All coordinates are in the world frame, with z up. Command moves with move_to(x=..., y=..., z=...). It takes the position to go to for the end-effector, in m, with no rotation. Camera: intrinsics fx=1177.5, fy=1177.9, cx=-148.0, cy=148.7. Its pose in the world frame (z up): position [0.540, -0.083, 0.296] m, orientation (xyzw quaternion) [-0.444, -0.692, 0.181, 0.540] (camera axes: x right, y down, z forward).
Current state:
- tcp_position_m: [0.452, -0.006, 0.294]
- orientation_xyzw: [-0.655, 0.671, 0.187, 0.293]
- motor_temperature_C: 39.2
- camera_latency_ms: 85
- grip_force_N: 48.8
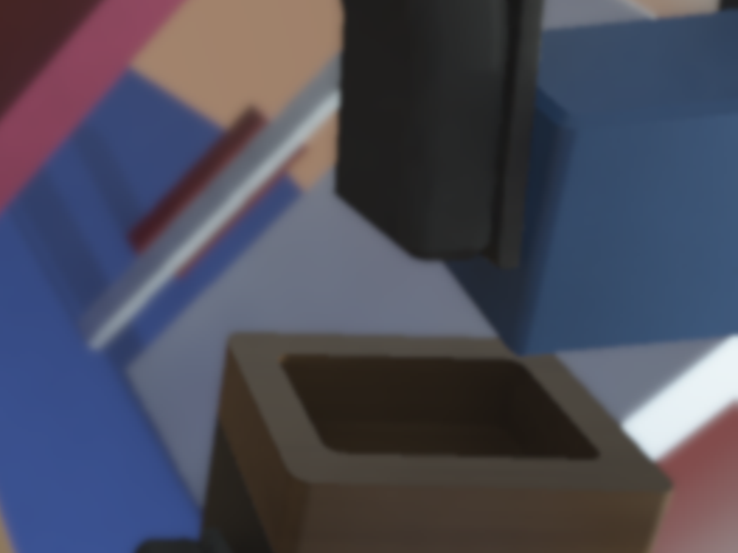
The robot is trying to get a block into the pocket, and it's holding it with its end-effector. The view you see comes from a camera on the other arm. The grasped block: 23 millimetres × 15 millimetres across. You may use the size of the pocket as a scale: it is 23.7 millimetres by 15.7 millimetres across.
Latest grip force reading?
48.8 N

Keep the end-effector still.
move_to(x=0.452, y=-0.006, z=0.294)

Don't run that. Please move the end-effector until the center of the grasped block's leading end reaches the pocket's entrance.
move_to(x=0.450, y=-0.007, z=0.277)
